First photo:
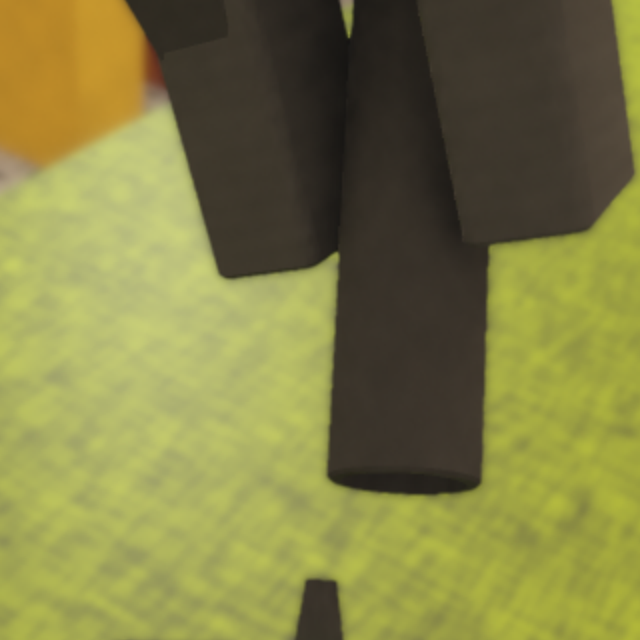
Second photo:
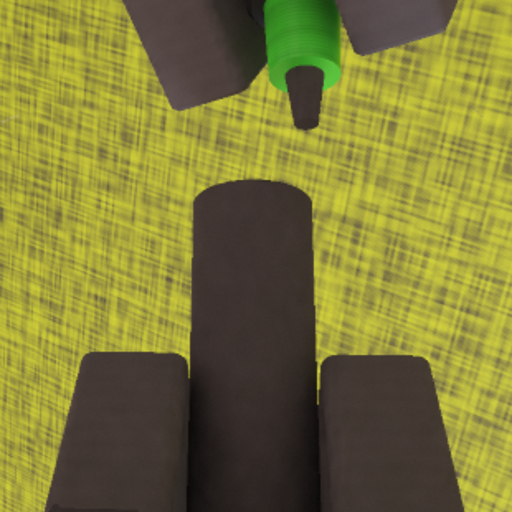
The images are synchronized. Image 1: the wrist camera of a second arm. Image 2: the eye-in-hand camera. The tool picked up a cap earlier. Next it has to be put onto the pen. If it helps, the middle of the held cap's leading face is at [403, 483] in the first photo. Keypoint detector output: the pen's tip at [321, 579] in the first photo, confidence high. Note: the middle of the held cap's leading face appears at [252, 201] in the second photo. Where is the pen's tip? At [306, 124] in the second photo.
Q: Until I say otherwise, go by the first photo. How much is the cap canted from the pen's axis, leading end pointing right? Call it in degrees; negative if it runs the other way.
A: -1
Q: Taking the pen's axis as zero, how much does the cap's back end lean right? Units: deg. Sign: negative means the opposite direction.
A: 1
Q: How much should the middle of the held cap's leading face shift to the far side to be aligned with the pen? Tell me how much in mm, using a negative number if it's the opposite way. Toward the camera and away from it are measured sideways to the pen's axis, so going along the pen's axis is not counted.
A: 0.3
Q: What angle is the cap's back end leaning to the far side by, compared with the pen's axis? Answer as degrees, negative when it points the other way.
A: 2
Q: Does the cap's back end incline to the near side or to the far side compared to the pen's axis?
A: far side
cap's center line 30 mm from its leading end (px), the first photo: [419, 121]
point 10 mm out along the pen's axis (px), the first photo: [325, 450]
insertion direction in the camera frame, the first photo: [-0.03, 0.99, -0.14]
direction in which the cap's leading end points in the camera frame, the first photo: [-0.06, 0.98, -0.18]
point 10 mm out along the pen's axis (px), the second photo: [309, 214]
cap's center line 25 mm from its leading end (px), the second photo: [253, 455]
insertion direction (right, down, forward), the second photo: [0.01, -0.91, 0.41]
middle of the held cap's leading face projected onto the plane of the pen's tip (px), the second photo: [251, 136]
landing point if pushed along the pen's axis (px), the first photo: [401, 581]
